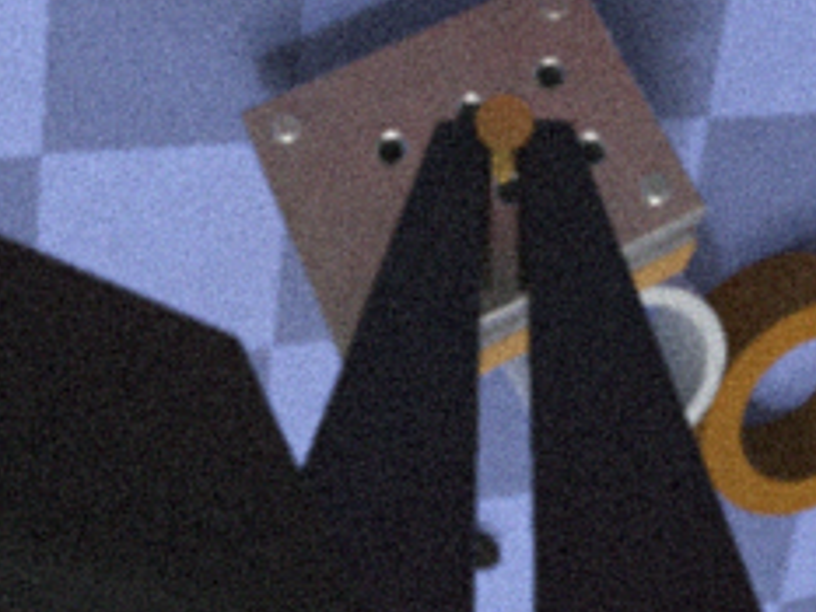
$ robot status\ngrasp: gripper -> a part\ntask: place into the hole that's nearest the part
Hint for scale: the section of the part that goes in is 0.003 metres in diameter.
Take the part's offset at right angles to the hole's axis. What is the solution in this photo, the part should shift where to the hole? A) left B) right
B

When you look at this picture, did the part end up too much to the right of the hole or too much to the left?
left

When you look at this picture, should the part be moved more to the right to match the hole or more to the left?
right
